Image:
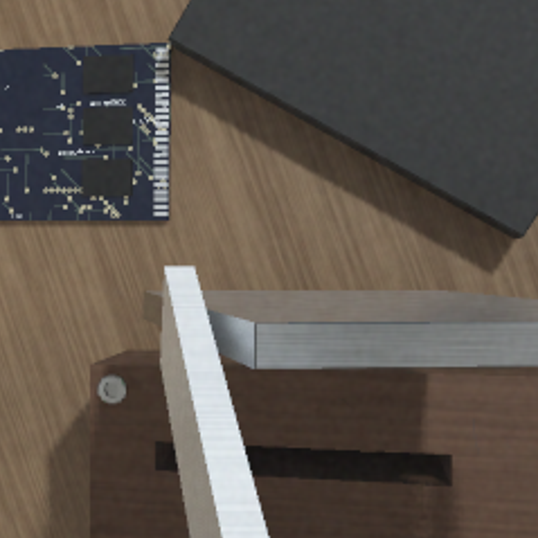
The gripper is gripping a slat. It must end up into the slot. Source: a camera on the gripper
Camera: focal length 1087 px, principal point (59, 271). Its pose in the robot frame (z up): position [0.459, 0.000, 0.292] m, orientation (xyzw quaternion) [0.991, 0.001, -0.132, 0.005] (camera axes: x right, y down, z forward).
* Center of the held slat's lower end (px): (293, 304)
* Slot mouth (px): (297, 463)
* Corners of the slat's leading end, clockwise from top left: (142, 291), (441, 290), (441, 317), (142, 318)
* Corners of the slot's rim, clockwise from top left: (154, 441), (451, 455), (451, 486), (154, 470)
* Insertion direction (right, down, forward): [0.26, -0.01, 0.97]
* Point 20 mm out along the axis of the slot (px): (293, 480)
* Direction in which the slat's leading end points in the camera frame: [-0.07, -0.02, 1.00]
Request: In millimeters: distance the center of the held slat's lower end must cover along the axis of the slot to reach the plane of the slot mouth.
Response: Hard to tell when looking along the axis: roughly 4 to 30 mm. A side view would help.
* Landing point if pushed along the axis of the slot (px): (297, 301)
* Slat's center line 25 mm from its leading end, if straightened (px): (286, 309)
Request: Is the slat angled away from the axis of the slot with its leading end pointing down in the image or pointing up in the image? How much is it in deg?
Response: 1 degree up
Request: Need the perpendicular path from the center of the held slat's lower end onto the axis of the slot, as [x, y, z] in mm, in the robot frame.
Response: [0.3, -36.1, 0.0]
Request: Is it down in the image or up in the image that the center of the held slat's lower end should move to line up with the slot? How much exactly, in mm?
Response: 36.1 mm down
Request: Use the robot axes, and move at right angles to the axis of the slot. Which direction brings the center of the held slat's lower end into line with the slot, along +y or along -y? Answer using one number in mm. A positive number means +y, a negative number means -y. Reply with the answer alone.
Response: -36.1
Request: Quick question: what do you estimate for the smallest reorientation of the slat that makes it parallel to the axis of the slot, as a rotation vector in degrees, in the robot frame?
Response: [-1, -19, 0]
